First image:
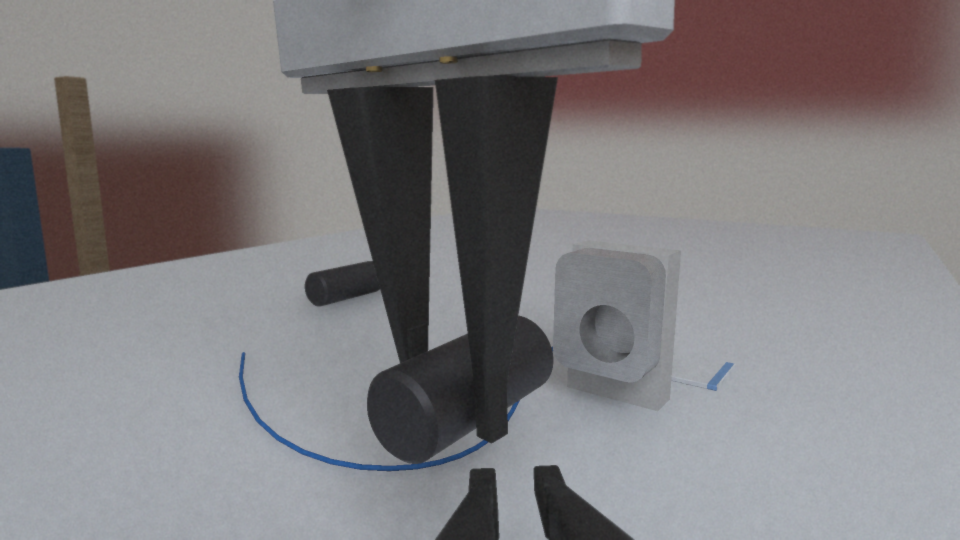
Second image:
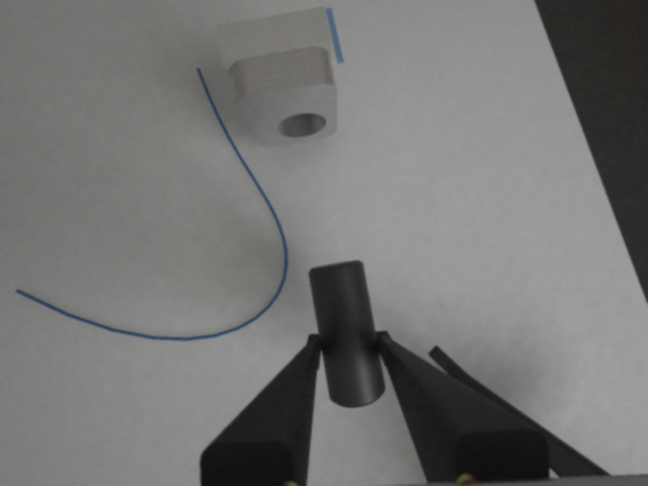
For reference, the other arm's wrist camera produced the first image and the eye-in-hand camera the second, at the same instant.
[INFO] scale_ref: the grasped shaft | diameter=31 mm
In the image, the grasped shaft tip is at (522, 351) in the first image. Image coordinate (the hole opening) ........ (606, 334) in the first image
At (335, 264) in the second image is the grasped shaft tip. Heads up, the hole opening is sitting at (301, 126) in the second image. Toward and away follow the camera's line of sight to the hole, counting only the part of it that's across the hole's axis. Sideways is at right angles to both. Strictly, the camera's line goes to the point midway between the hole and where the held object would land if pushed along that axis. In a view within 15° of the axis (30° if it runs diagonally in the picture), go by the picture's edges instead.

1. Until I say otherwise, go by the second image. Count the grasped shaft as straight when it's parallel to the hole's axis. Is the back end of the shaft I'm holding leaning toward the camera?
No.
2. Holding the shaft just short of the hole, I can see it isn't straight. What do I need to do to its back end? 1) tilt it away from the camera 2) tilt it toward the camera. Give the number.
2
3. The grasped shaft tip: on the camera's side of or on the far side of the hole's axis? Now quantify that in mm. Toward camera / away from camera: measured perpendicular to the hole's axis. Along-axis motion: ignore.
17 mm to the camera's side
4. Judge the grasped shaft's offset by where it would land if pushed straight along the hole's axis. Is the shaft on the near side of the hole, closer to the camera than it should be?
Yes
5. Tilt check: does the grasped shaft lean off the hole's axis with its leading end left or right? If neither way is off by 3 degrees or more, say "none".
none
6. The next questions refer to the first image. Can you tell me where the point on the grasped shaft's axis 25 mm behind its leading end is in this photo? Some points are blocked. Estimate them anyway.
(485, 371)
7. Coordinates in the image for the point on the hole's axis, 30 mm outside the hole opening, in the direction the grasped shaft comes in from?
(579, 349)
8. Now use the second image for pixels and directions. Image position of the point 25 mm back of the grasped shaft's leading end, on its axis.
(342, 309)
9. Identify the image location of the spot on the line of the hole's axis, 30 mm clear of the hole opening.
(310, 171)
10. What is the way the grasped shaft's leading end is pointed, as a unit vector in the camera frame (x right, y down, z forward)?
[-0.17, -0.98, 0.05]
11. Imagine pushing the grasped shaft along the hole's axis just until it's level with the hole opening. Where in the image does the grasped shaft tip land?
(306, 111)
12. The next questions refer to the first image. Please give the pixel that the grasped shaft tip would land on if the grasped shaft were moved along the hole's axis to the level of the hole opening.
(615, 304)
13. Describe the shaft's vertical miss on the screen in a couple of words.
Too far up
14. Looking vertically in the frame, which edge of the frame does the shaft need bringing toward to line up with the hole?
The bottom edge
